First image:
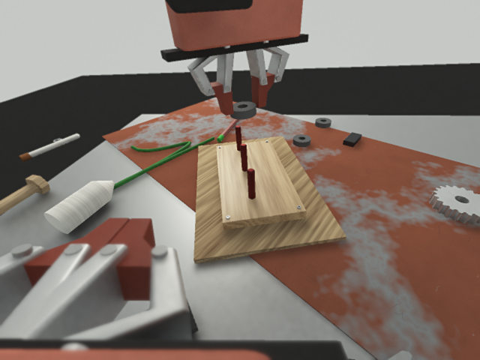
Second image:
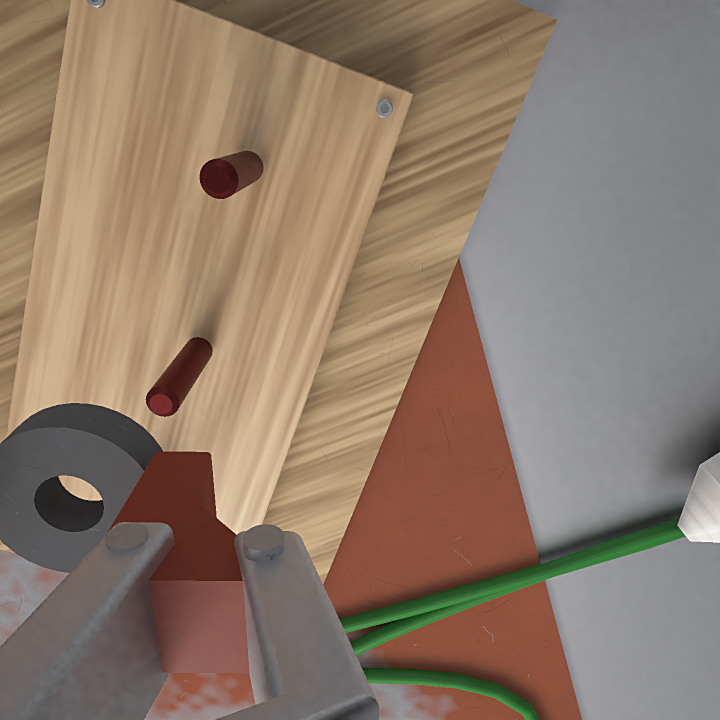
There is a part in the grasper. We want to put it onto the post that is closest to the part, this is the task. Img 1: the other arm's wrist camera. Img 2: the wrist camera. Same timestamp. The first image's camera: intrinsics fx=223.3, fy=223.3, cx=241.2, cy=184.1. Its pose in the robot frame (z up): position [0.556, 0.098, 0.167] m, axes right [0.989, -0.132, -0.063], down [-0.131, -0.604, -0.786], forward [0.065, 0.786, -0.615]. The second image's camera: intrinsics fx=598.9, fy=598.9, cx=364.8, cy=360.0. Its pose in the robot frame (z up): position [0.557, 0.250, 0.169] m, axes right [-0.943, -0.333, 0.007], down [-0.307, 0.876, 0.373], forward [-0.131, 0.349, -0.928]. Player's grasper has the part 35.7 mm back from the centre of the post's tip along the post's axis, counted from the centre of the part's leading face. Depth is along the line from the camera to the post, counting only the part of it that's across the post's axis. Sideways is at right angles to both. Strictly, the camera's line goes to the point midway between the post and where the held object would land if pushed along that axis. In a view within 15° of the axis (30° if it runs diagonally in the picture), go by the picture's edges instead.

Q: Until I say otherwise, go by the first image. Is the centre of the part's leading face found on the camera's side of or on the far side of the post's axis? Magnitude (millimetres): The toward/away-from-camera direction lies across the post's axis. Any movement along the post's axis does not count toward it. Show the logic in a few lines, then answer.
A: The first image: leading end at (243, 114), post at (243, 144)
The second image: leading end at (89, 474), post at (160, 404)
Let g be the gap along the axis, d the offset away from the first image's camera, and s the offset to the right in the first image
s ≈ 2.0 mm
In the first image it looks 29.6 mm out along the axis: 0.88 g + 0.47 d = 29.6
In the second image it looks 15.5 mm out along the axis: 0.52 g + 0.84 d + 0.17 s = 15.5
Solving: g = 35.9 mm, d = -4.1 mm
So: Camera's side, 4.1 mm
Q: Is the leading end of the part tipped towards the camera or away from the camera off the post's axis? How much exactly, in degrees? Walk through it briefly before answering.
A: If it were straight, the part would be seen about 69° from end-on
It's seen about 69° from end-on
Its back end leans 69 - 69 = 0°
So: 0°
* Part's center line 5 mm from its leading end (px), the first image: (242, 109)
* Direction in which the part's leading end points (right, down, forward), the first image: [0.10, 0.77, 0.63]
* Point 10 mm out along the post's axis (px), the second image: (146, 425)
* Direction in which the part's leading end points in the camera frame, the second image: [-0.04, -0.37, 0.93]
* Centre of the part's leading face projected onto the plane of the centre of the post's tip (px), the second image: (158, 384)
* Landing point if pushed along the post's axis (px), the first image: (245, 146)
